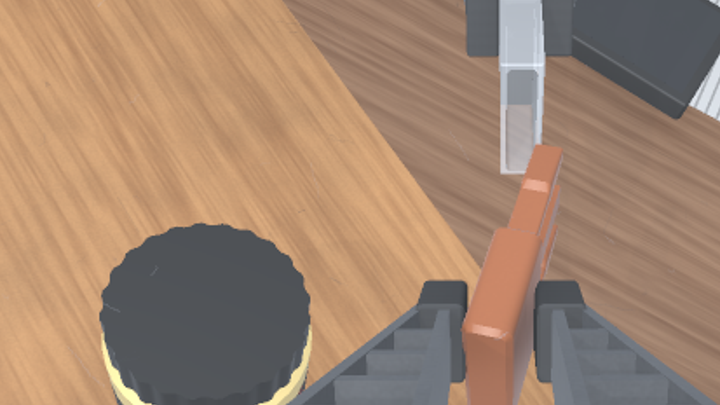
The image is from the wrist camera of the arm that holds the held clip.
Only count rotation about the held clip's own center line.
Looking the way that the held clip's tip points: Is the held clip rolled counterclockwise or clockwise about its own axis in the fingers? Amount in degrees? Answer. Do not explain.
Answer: 0°
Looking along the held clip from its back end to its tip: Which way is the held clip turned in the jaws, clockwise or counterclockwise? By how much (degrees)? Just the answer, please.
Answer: 0°
